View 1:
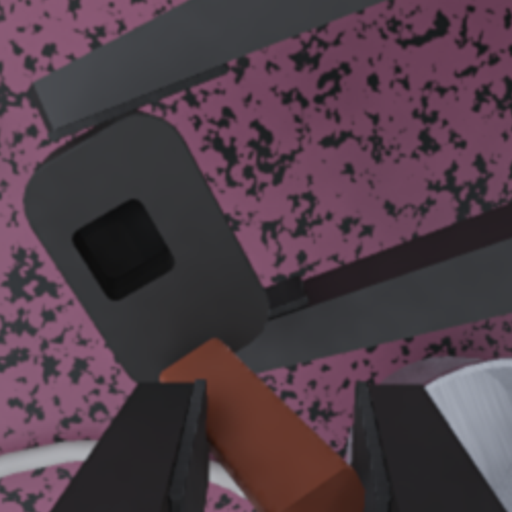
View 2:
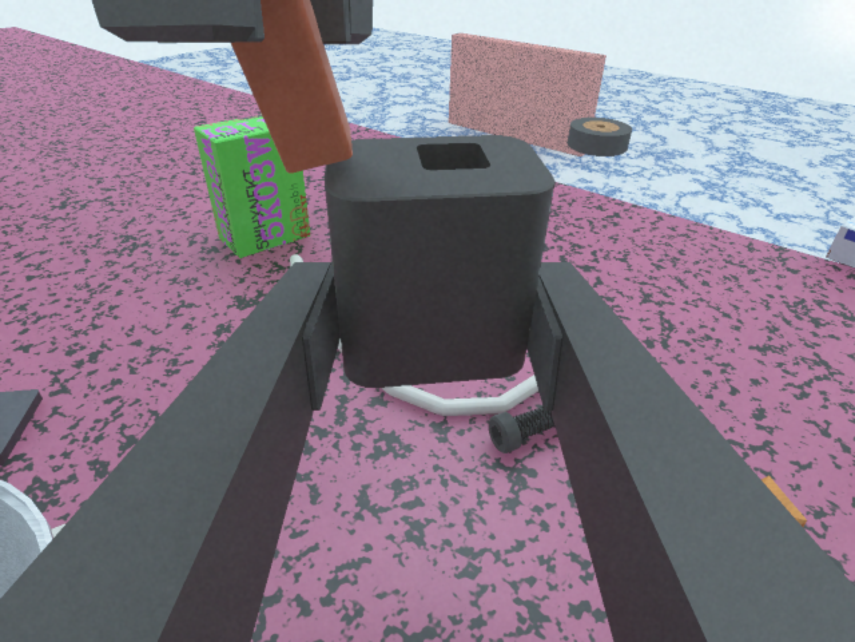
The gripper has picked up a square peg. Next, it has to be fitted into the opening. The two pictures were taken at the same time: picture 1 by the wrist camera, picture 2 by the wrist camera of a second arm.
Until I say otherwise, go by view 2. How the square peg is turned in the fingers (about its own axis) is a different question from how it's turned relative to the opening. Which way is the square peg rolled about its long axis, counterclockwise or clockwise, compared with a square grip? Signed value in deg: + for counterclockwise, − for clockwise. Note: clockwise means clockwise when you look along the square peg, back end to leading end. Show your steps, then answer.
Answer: Across its leading end, its midline runs from (286, 156) to (351, 140)
Square in the fingers, that would run from (290, 148) to (348, 148)
So it's rolled about 26° counterclockwise
Answer: 26
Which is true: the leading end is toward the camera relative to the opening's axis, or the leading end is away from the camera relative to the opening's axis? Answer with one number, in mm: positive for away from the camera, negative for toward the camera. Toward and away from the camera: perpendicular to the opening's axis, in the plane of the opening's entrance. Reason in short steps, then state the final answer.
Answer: Leading end at (319, 148), opening at (452, 155)
Gap along the axis ≈ 2.0 mm
Pushed straight in, it lands at (320, 160)
Its miss has a component of 3.3 px toward the camera
Scale that way ≈ 2.45 px/mm
Offset = 3.3 / 2.45 = 1.3 mm
Answer: -1.3
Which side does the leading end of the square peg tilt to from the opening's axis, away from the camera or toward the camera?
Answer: away
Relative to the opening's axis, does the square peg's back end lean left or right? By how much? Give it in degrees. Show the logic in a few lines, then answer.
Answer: Leading end at (319, 148)
20 mm back along its center line: (268, 11)
If it were straight, that would be at (303, 1)
The difference has a component of 32.4 px left
At about 7.76 px/mm, that's 32.4 / 7.76 = 4.2 mm
Its back end leans asin(4.2 / 20) = 12° that way, so its leading end points right
Answer: 12° left
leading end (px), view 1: (203, 382)
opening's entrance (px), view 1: (124, 251)
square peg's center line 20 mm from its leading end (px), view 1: (259, 444)
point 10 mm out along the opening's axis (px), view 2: (455, 91)
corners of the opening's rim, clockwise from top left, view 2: (415, 144), (478, 142), (492, 168), (423, 170)
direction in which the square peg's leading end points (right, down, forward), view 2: [0.18, 0.64, 0.74]
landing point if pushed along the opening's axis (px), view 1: (202, 378)
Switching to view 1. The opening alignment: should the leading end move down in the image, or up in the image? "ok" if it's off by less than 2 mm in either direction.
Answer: up
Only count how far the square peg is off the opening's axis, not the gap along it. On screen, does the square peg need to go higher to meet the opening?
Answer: Yes
